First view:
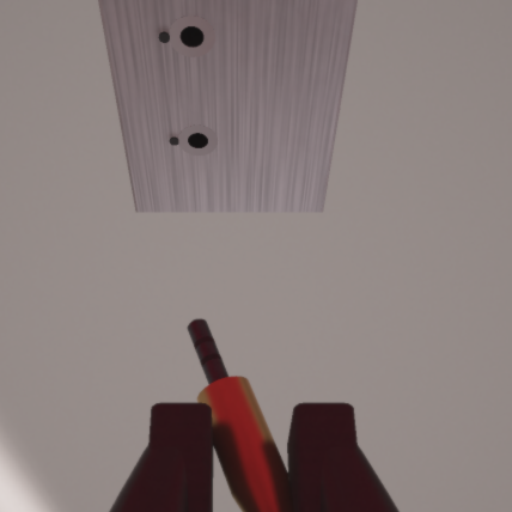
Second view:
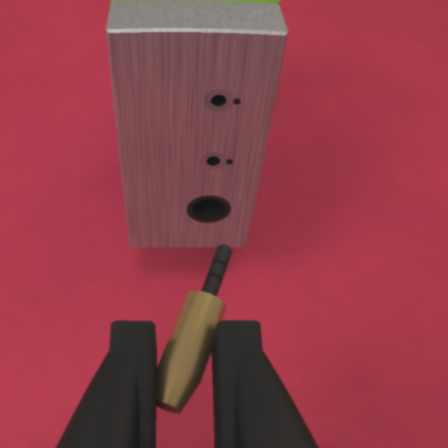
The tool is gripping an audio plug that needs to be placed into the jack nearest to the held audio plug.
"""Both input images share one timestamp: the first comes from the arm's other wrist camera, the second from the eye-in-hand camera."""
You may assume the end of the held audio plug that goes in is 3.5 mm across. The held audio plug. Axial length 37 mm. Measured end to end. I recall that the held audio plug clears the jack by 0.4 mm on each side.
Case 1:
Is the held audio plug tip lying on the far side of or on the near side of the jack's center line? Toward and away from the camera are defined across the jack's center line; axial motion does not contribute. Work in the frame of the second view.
far side
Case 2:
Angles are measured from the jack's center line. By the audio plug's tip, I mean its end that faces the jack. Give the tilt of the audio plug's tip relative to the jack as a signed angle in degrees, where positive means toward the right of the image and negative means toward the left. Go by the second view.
+20°
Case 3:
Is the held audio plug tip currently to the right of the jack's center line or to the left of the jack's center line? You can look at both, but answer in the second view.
left
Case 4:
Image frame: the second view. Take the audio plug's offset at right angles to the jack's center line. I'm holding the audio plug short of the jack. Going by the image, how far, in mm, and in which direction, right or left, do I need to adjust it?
1.4 mm, right
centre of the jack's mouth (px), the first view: (198, 140)
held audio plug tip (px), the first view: (196, 323)
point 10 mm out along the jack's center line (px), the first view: (196, 175)
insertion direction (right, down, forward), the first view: [0.00, -0.84, 0.54]
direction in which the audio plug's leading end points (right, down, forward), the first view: [-0.34, -0.78, 0.53]
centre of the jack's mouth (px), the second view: (218, 100)
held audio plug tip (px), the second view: (225, 247)
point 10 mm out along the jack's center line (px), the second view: (221, 125)
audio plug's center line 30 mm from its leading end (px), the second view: (179, 372)
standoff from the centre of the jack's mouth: 46.7 mm
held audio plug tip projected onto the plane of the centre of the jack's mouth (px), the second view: (214, 106)
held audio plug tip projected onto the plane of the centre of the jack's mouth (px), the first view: (202, 132)
